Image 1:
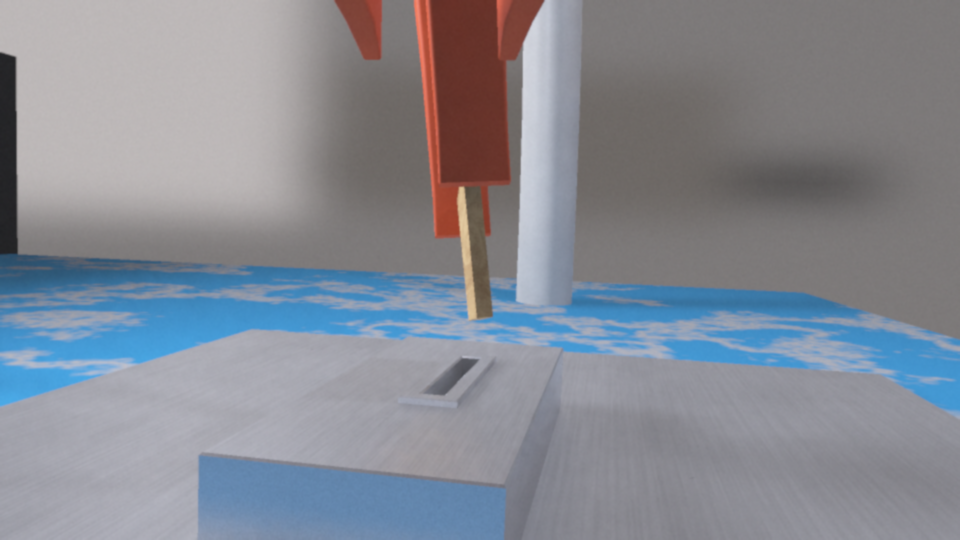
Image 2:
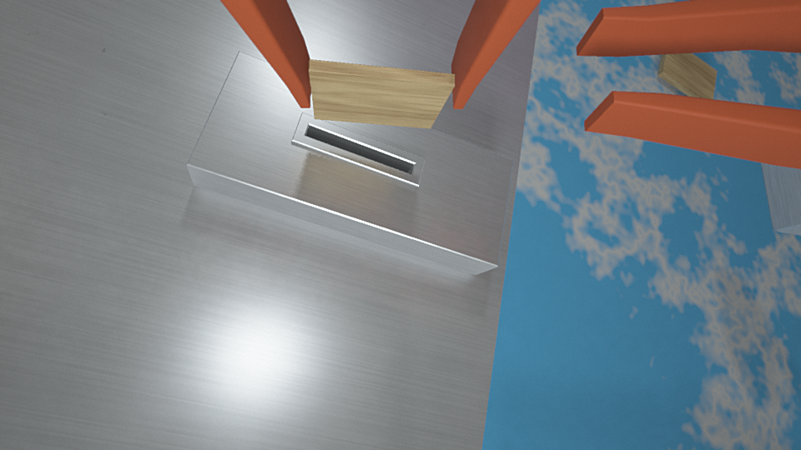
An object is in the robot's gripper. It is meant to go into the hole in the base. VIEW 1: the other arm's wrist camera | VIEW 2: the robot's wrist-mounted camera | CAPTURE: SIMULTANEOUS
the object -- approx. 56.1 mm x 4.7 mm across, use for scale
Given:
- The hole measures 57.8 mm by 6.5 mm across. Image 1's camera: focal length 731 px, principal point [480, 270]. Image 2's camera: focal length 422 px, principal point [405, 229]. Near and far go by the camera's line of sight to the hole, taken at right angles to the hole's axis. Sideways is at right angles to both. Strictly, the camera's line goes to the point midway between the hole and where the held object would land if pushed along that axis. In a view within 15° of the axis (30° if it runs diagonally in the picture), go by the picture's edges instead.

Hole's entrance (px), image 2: [362, 149]
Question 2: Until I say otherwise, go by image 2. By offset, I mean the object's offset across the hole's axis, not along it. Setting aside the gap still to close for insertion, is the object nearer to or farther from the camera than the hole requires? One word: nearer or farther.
farther
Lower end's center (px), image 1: [479, 319]
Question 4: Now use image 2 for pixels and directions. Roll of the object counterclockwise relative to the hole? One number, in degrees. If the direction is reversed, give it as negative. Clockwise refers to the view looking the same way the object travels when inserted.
14
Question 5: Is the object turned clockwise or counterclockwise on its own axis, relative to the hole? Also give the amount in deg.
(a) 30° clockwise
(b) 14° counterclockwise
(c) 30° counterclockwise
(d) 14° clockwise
b
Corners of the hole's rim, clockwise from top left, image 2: [309, 124], [414, 163], [412, 174], [305, 135]
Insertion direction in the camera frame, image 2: [-0.32, 0.27, 0.91]
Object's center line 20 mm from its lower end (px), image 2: [377, 100]
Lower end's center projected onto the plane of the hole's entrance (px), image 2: [365, 137]
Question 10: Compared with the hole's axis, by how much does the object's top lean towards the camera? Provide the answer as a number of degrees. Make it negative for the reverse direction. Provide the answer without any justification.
10
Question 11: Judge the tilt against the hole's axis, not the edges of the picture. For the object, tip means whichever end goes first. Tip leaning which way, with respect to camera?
Away from the camera.
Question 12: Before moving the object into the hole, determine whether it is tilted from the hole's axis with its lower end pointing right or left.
Right
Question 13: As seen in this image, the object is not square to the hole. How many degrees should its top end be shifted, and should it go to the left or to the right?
6 degrees, to the right
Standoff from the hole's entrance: 18 mm
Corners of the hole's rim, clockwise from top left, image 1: [421, 393], [462, 356], [480, 357], [443, 395]
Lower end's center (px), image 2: [373, 119]
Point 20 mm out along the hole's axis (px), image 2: [371, 131]
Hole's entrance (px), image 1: [454, 373]
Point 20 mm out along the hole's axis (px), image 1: [456, 312]
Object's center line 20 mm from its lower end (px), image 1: [473, 257]
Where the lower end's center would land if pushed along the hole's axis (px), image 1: [477, 374]
